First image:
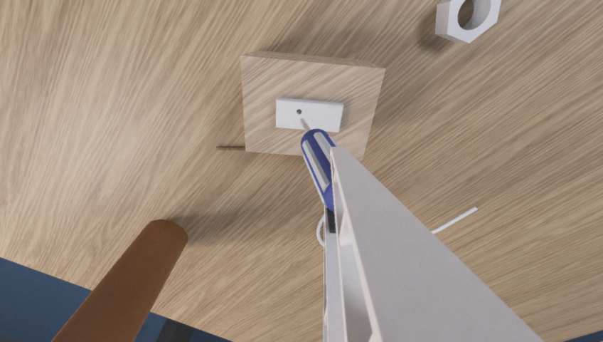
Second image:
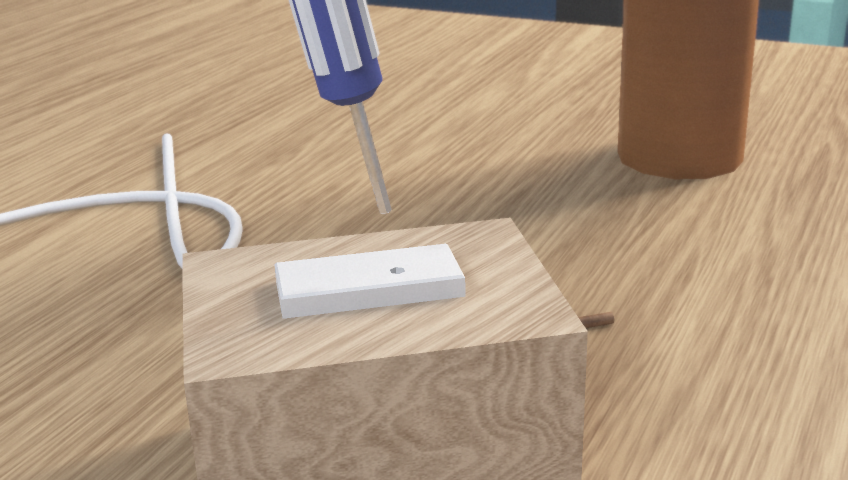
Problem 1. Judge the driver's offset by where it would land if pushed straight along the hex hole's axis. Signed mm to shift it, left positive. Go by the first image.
2.5 mm

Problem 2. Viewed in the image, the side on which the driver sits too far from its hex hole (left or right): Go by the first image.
Right

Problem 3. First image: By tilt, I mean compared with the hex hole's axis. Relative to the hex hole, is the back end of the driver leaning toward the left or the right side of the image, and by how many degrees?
Toward the right side, 12 degrees

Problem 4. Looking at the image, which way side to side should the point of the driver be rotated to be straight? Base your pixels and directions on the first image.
Right
